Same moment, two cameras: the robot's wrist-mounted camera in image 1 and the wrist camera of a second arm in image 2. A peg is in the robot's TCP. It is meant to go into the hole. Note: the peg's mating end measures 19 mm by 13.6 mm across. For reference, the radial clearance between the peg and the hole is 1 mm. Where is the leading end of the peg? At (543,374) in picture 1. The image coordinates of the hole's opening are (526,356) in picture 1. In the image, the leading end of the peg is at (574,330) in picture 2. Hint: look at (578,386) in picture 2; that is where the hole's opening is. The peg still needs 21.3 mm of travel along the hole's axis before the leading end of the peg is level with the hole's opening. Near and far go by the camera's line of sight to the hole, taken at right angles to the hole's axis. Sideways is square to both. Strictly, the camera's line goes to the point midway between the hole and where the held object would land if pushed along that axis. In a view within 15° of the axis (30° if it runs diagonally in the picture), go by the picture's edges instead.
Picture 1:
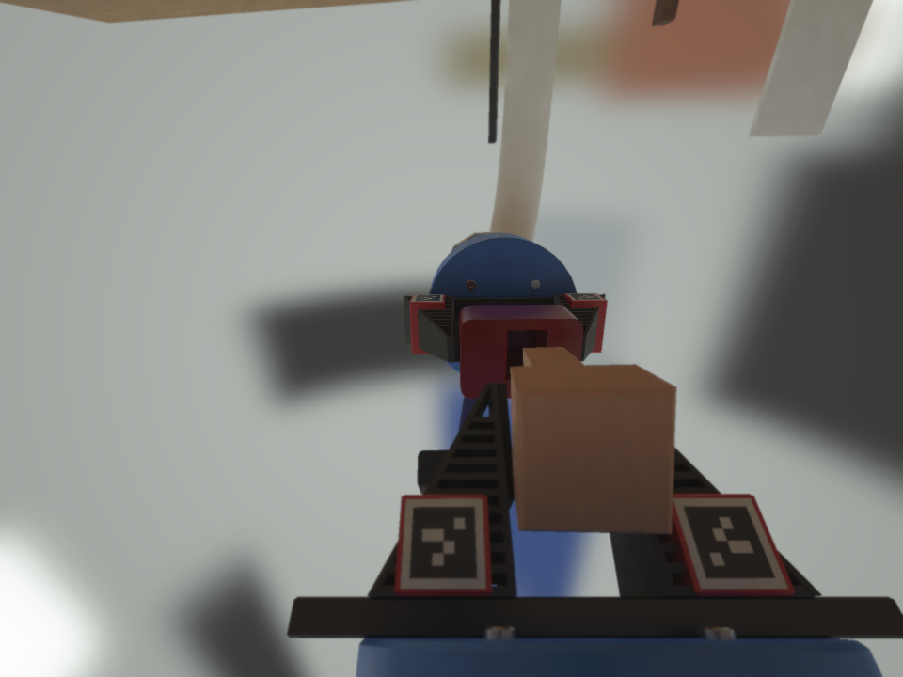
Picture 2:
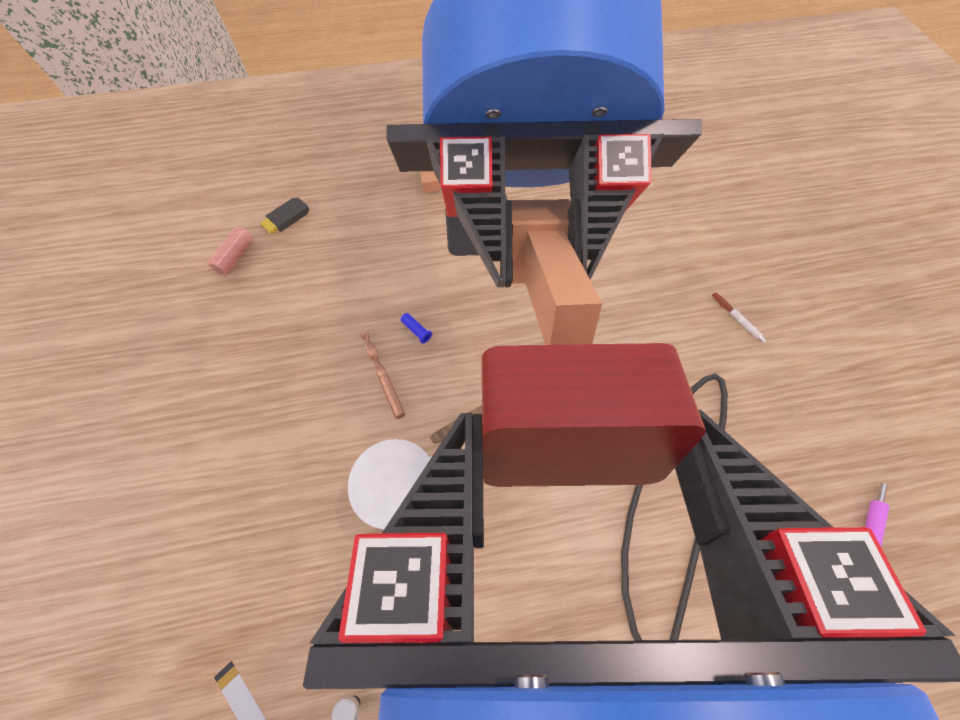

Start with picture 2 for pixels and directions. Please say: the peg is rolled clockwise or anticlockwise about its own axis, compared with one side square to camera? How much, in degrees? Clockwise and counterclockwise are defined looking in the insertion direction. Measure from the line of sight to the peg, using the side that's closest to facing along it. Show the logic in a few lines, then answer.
Across its tip, its midline runs from (552,331) to (595,329)
Square to the camera, that would run from (553,338) to (595,321)
So it's rolled about 26° anticlockwise
So: 26 degrees anticlockwise

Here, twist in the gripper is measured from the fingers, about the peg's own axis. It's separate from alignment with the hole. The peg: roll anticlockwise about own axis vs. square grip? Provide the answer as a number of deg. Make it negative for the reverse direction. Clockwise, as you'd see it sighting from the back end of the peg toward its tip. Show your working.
Across its tip, its midline runs from (552,331) to (595,329)
Square in the fingers, that would run from (552,331) to (596,328)
So it's rolled about 2° anticlockwise
So: +2

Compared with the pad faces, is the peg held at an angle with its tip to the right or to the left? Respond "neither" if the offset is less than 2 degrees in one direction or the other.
Right

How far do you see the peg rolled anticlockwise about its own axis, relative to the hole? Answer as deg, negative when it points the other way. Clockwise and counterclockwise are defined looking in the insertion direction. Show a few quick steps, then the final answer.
Across its tip, its midline runs from (552,331) to (595,329)
Matched to the hole, that would run from (552,332) to (596,328)
So it's rolled about 2° anticlockwise
So: +2

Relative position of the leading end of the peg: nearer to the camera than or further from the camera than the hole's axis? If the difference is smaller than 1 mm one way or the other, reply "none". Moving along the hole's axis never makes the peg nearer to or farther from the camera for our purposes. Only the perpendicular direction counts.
Further

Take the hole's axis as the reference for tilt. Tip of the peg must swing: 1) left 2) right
1

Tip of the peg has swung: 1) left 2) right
2

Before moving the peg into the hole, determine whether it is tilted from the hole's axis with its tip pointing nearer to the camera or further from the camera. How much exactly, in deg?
9 degrees nearer

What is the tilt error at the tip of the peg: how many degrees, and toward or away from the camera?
9° toward the camera

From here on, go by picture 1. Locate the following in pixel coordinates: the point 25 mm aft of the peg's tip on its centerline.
(555,395)

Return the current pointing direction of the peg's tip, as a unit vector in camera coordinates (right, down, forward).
[0.10, -0.14, 0.99]

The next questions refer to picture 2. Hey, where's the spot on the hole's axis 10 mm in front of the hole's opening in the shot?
(573,357)

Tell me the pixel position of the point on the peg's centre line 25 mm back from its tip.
(555,285)

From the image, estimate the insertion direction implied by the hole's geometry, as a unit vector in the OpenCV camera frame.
[0.01, 0.80, -0.60]

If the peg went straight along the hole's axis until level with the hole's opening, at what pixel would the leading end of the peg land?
(585,389)

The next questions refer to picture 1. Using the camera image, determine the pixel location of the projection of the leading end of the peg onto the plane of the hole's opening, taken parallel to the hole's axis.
(532,352)

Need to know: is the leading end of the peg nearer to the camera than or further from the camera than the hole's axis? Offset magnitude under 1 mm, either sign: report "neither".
neither
